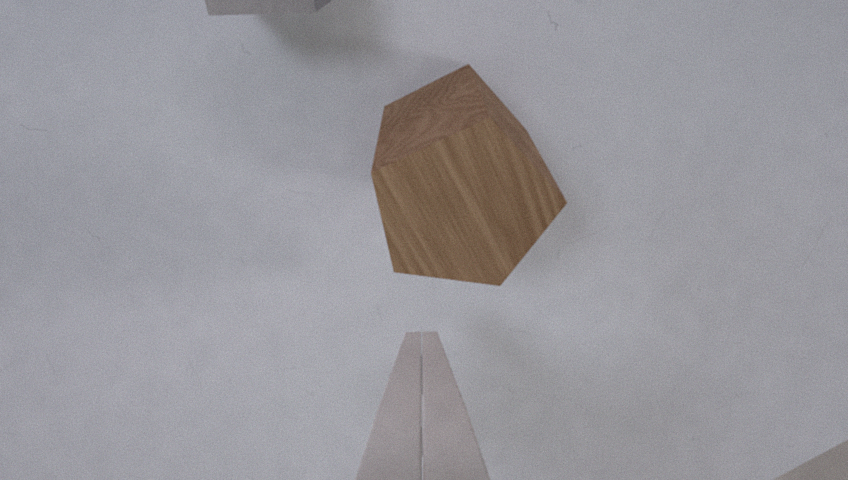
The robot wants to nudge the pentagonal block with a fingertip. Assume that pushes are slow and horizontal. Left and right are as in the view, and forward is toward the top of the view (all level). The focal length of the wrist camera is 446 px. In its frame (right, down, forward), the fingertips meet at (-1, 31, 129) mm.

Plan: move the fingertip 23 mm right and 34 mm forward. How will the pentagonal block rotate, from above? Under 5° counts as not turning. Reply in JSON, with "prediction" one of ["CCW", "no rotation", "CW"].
{"prediction": "CCW"}

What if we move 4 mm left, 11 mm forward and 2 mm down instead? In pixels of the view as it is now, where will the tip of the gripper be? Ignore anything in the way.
(406, 314)

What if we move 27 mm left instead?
(328, 349)

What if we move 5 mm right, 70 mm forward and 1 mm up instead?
(443, 109)

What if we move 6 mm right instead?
(442, 348)

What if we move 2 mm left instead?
(415, 349)

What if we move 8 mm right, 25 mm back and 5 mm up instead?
(446, 415)
